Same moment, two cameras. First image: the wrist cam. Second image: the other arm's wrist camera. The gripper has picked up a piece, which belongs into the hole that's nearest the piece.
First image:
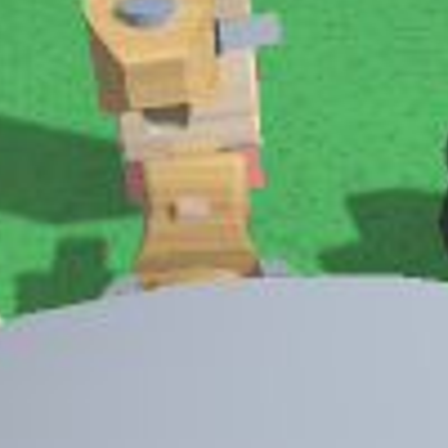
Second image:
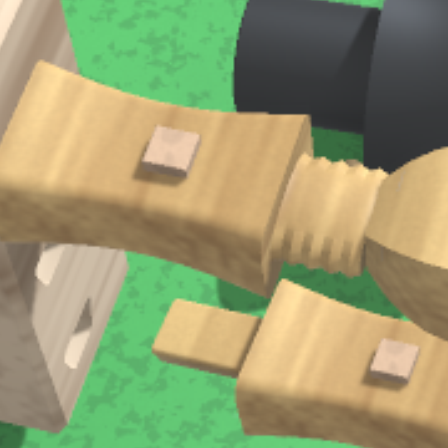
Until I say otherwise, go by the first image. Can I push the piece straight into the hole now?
No. Tilt the piece's rear end 3° right and 4° away from the camera, pivoting on its tip. Turn it 3° counterclockwise, as seen from its rear end. Move the piece 4.1 mm left and 1.5 mm towards the camera. Then slide it straight in.
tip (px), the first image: (192, 150)
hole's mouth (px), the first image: (166, 119)
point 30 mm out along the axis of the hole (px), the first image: (176, 203)
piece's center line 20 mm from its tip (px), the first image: (193, 202)
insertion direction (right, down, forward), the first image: [0.06, -0.55, 0.84]
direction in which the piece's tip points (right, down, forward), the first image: [0.13, -0.49, 0.86]
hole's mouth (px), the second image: (80, 337)
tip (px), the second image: (165, 333)
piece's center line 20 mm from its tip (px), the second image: (305, 366)
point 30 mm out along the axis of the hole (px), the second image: (297, 384)
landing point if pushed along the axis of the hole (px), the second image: (91, 317)
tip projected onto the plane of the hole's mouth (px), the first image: (188, 123)
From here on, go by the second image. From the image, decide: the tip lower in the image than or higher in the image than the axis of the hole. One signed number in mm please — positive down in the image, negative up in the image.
-2.9
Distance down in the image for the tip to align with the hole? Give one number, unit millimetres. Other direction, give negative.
2.9
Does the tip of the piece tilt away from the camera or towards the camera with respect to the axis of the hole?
away
